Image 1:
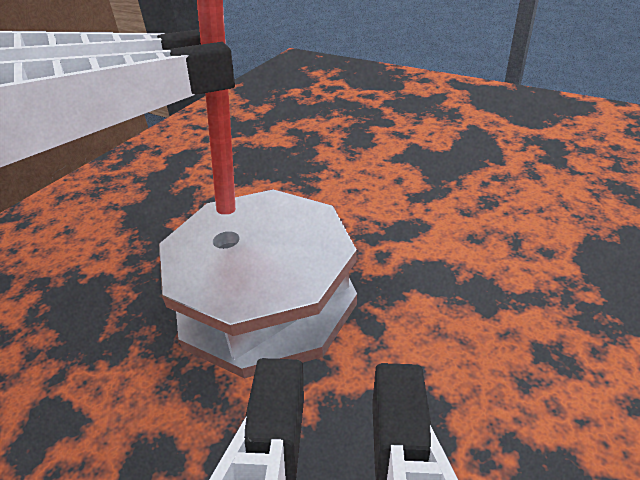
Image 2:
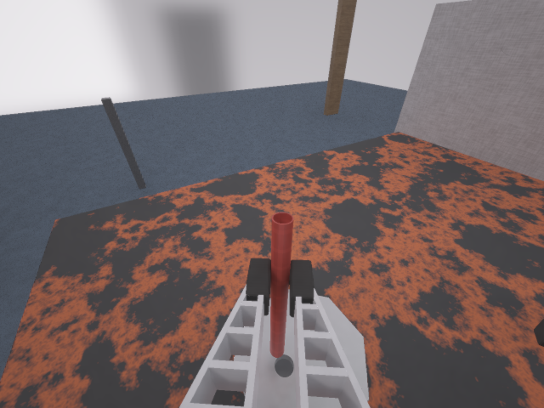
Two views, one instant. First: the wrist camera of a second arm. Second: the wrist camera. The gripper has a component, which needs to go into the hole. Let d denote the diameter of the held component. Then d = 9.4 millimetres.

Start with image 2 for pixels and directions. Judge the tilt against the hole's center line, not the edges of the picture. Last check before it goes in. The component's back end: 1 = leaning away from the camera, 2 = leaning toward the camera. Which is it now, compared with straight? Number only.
1

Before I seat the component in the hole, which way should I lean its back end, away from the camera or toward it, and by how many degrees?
Toward the camera, by 6.7 degrees.

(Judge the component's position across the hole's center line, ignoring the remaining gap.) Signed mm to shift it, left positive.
-5.4 mm

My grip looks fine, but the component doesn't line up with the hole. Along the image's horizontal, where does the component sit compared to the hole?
To the left of it.

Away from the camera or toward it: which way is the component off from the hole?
away
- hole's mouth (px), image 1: [226, 239]
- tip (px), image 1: [225, 209]
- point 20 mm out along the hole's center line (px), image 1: [218, 206]
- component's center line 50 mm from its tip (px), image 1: [218, 110]
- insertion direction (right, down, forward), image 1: [0.06, 0.77, 0.64]
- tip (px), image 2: [277, 350]
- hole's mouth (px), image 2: [284, 365]
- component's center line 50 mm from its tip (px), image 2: [279, 301]
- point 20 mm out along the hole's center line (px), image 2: [285, 354]
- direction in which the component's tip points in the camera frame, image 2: [-0.01, 0.86, 0.50]
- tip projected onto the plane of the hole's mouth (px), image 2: [276, 358]
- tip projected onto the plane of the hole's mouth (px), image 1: [230, 231]
